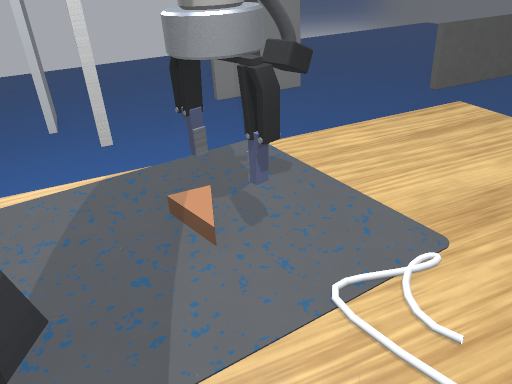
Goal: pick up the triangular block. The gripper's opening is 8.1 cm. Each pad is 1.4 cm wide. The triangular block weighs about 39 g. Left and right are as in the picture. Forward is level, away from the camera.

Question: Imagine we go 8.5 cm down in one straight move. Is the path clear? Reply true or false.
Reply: false
